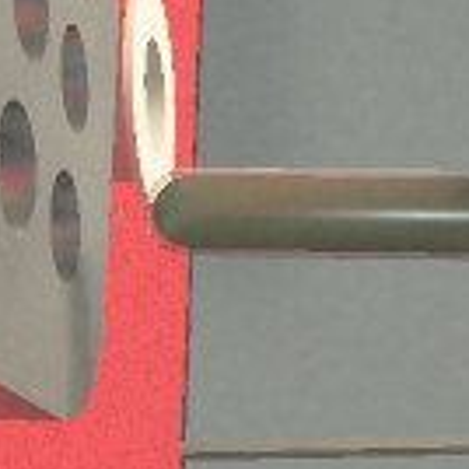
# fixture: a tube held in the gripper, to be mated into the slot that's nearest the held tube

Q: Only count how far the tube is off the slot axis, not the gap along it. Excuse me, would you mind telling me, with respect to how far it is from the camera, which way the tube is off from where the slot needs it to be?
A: Too far from the camera
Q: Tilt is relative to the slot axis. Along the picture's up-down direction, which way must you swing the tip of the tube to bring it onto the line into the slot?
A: Downward
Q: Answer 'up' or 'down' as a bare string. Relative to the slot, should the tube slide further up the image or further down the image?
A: down
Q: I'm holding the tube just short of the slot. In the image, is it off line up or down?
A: up
